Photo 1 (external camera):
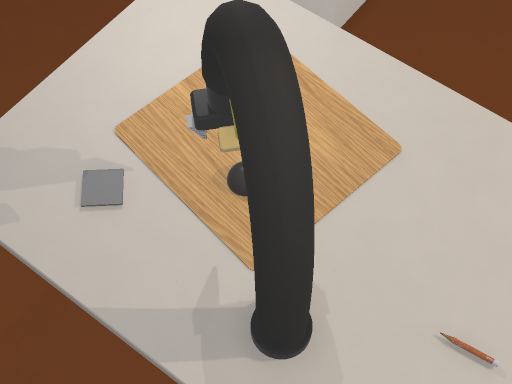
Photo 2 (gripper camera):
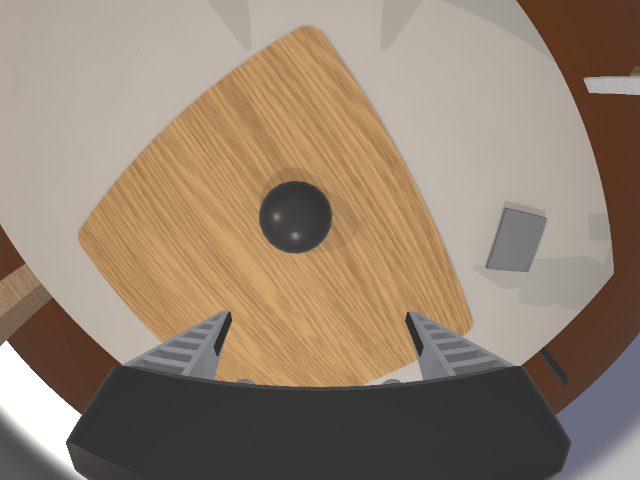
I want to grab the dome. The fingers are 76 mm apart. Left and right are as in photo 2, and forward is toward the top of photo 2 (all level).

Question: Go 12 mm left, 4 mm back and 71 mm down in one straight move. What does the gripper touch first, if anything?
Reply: Nothing
